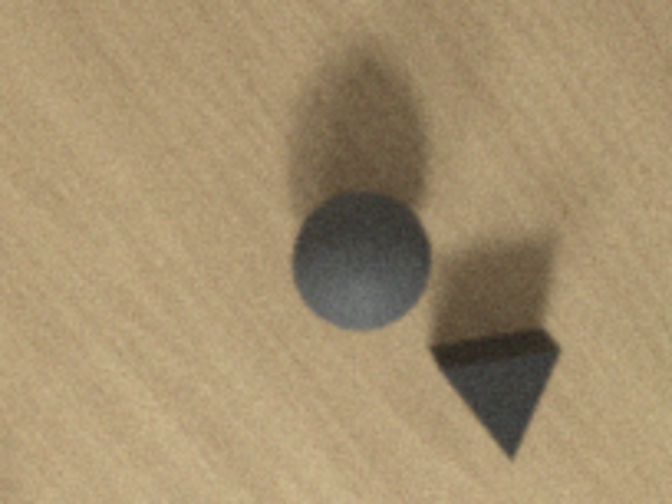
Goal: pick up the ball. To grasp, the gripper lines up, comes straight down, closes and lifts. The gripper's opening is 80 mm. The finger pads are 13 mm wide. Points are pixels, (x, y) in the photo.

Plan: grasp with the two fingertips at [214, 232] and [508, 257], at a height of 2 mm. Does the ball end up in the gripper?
Yes
